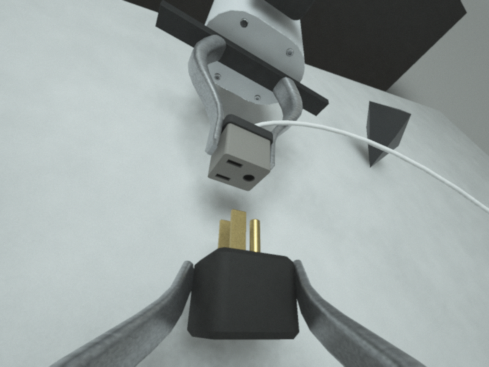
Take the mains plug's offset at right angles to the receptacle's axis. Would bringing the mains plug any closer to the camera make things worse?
No

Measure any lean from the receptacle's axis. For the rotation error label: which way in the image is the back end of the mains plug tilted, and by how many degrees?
Right, 2°

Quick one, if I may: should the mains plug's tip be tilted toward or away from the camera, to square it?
Away

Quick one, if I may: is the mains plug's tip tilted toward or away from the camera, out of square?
Toward

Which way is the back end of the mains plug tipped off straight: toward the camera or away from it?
The back end is tipped away from the camera.

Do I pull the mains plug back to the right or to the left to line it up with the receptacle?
left
